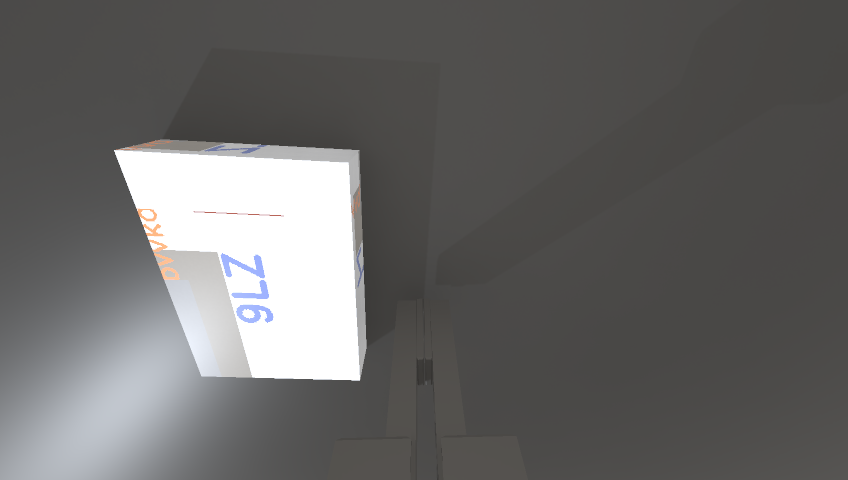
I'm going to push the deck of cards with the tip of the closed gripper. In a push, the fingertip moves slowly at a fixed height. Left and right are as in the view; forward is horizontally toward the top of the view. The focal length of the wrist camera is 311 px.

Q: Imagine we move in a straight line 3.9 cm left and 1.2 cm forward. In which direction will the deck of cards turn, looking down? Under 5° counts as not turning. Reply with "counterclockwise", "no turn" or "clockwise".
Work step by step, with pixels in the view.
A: The push goes from (423, 310) to (314, 286).
In the view, it goes mostly left.
The center of mass is at (272, 274).
The push's line passes through the center of mass.
Pushing left, through the center of mass, slides it with almost no turn.
Answer: no turn
